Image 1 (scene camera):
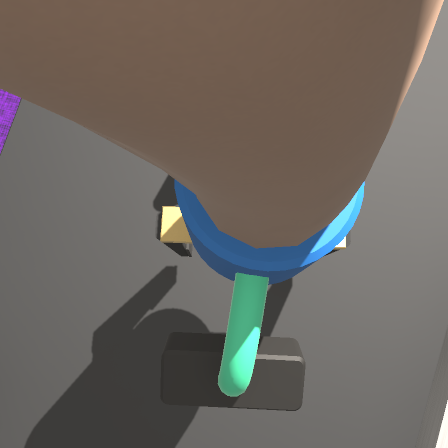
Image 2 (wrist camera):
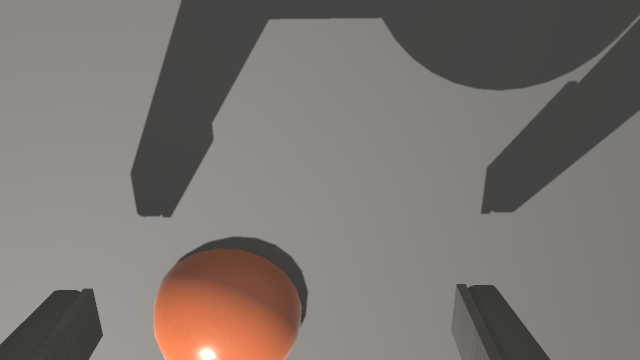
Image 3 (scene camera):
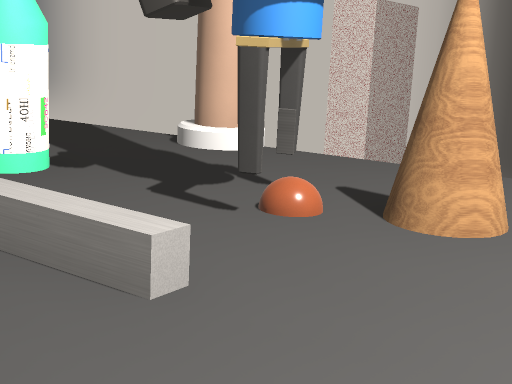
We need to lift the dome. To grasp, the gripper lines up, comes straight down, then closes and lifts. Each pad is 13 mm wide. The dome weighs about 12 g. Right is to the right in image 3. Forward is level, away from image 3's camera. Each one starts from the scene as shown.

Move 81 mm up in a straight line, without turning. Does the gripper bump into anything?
No

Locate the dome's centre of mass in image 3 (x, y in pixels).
(291, 197)

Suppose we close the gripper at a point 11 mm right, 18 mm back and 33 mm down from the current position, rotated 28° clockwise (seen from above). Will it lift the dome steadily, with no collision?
No

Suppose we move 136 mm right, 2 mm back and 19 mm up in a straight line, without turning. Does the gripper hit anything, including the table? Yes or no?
Yes

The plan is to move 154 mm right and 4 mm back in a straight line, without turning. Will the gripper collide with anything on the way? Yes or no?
Yes
